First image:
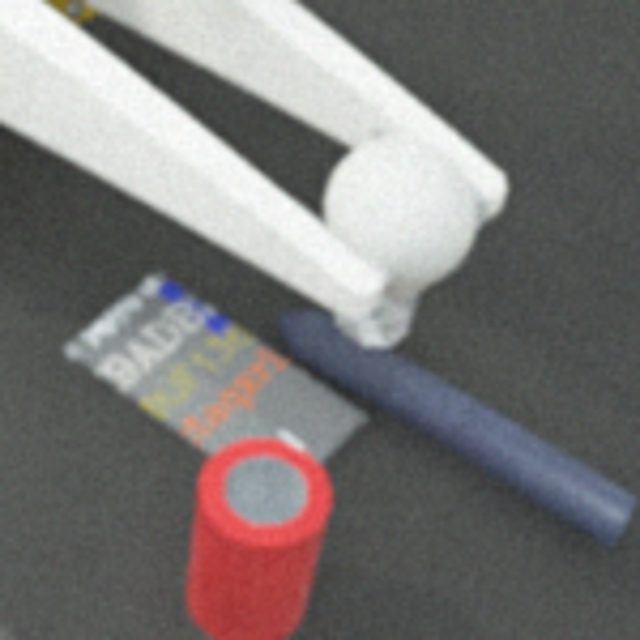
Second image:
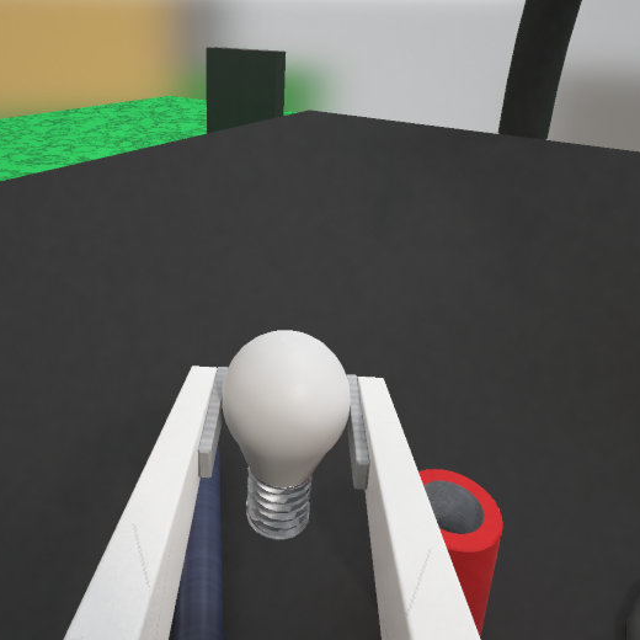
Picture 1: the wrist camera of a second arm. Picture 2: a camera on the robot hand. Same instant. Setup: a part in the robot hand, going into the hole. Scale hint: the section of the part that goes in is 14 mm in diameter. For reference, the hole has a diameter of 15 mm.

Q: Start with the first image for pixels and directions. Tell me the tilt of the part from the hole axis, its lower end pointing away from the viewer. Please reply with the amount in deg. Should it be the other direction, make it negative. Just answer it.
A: 2.8
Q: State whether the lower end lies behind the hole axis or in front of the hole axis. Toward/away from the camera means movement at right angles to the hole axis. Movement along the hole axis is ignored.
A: behind
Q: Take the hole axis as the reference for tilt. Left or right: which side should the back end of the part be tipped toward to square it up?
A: Left
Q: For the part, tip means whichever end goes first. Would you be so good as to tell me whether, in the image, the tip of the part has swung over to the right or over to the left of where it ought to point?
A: It has swung 1.7° over to the left.
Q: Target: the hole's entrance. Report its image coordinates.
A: (265, 490)
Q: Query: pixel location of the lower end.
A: (372, 319)
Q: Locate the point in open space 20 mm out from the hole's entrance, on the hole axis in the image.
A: (277, 420)
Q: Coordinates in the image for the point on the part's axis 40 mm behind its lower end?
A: (411, 173)
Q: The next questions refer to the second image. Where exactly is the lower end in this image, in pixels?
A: (277, 515)
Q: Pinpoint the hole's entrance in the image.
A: (450, 505)
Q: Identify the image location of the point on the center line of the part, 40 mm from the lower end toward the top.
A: (288, 353)
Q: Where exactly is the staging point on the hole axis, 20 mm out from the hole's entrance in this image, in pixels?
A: (461, 436)
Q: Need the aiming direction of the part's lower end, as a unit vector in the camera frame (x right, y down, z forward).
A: [-0.05, 0.96, 0.26]
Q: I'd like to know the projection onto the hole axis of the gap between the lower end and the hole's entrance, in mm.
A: 5 mm
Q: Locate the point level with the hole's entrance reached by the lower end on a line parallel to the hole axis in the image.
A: (276, 533)
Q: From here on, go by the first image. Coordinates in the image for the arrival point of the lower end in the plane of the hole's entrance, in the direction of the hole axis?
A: (368, 336)
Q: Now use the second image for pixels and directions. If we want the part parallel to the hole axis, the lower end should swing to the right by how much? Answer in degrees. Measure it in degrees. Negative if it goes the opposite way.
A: 0.8
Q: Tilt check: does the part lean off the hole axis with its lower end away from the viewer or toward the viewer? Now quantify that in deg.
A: toward, 3.1°
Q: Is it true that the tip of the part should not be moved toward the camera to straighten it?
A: Yes
